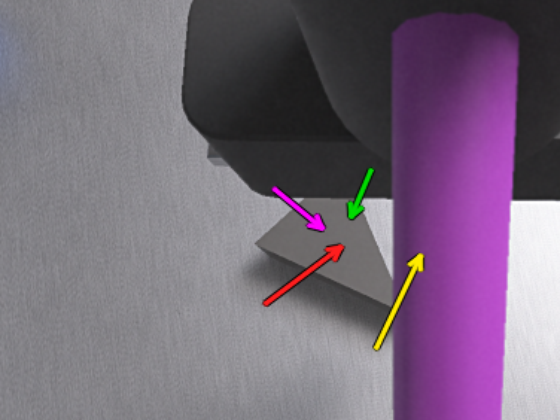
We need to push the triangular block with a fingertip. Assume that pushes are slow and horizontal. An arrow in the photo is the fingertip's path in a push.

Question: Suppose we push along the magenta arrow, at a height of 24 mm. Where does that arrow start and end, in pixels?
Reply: From (274, 189) to (322, 228)

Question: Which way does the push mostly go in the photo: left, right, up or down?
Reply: right

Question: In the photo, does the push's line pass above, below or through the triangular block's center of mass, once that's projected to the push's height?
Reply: Through it

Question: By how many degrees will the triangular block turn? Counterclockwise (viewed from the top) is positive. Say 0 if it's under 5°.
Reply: 0
